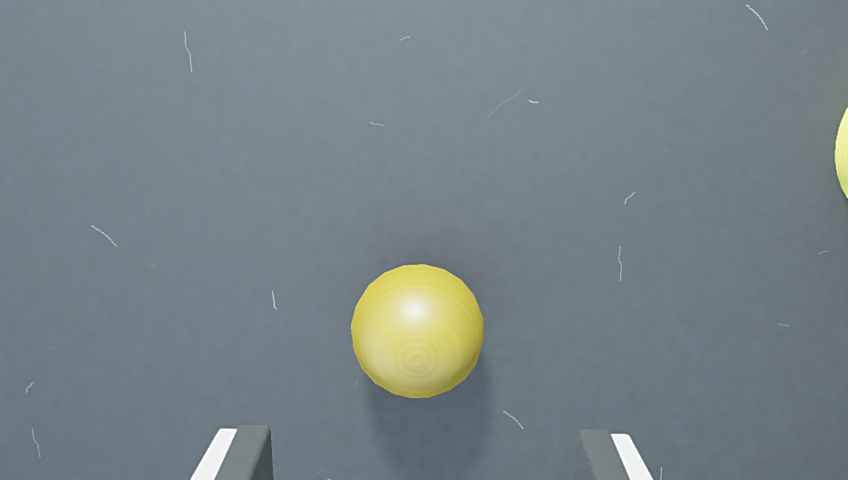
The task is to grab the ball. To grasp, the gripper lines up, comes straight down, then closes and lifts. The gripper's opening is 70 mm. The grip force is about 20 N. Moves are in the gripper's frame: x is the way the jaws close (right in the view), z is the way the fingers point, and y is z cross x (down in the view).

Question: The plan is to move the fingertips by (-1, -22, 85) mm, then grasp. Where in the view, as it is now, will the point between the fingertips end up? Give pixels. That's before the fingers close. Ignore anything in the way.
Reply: (422, 259)

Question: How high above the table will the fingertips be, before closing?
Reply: 32 mm

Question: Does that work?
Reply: No.
